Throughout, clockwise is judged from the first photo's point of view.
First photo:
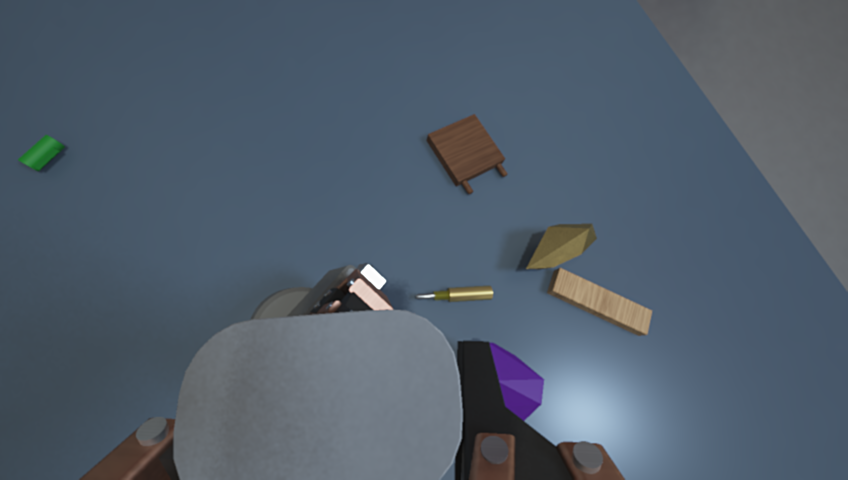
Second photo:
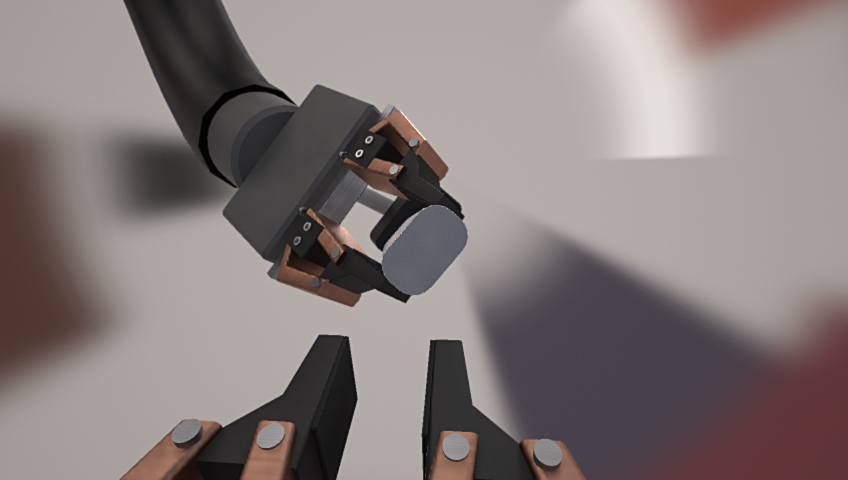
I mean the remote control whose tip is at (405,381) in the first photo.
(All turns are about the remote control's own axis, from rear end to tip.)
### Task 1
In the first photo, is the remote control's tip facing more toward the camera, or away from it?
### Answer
Away
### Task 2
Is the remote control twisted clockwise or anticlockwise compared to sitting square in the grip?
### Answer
Anticlockwise
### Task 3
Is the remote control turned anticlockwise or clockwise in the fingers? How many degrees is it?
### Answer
6° anticlockwise
